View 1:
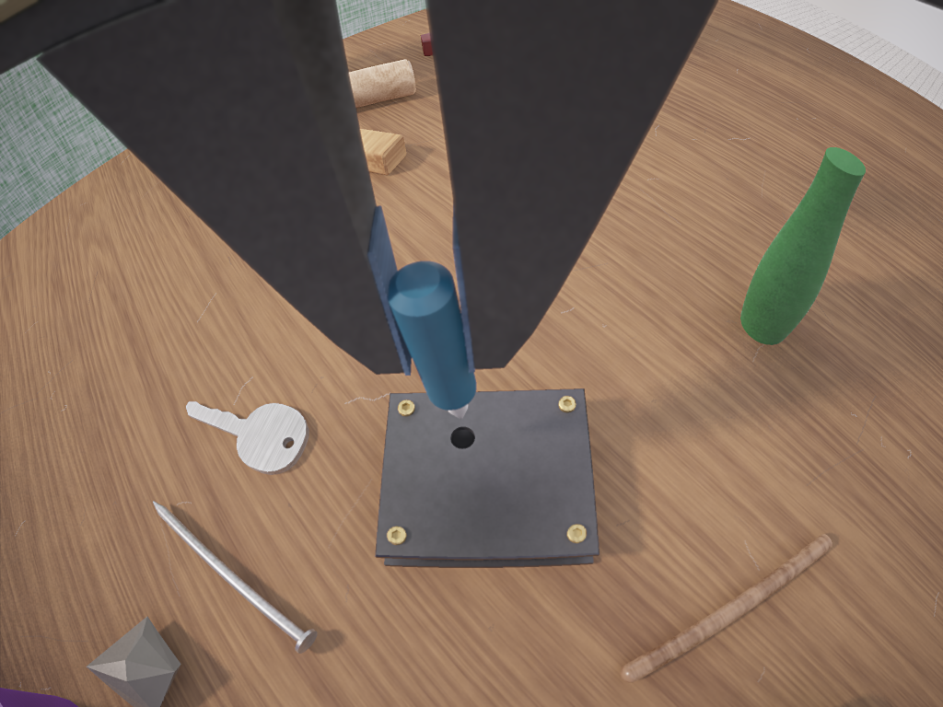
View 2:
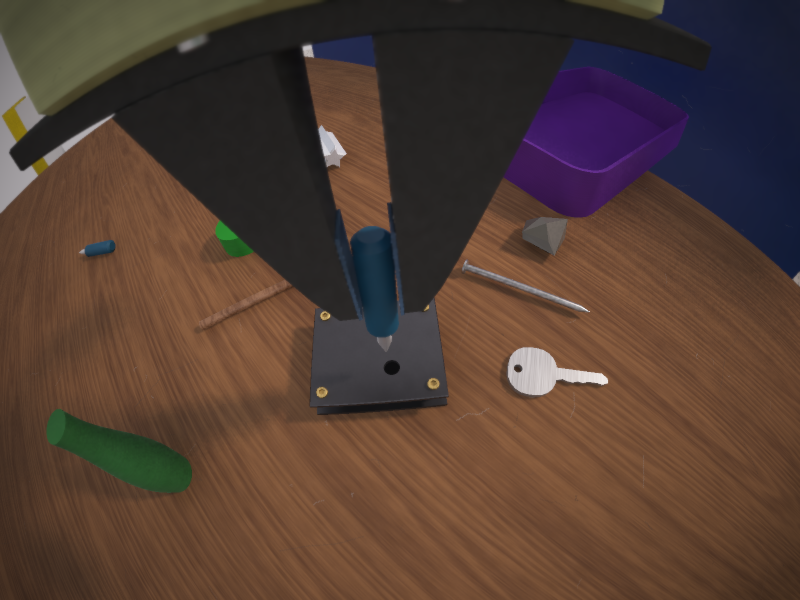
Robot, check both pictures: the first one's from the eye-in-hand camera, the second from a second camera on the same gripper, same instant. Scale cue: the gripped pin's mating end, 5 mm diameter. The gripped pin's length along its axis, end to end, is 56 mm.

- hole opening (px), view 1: (462, 437)
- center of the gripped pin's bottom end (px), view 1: (461, 417)
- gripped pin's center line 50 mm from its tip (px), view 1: (424, 302)
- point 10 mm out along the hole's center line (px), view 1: (459, 421)
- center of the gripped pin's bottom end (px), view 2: (386, 351)
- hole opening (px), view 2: (391, 367)
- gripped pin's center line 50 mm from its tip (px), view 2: (372, 252)
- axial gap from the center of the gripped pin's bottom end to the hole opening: 13.6 mm
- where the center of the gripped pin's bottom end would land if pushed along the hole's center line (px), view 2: (389, 365)
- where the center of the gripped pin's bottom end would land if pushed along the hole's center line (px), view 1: (465, 440)

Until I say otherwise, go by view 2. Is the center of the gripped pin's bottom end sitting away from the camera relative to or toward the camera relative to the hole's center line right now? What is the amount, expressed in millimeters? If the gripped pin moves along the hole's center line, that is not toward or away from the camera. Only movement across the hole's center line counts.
away, 1.0 mm

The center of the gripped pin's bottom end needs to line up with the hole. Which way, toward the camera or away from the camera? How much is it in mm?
toward, 1.0 mm

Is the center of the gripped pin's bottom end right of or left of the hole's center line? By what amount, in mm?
left, 0.7 mm

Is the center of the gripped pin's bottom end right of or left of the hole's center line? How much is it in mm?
left, 0.7 mm

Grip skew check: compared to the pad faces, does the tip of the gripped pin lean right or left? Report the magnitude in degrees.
left, 2 deg

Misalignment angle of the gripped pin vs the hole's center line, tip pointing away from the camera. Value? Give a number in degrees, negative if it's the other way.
-4

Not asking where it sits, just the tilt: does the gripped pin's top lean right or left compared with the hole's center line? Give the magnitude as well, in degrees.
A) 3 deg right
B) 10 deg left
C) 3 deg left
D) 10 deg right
A
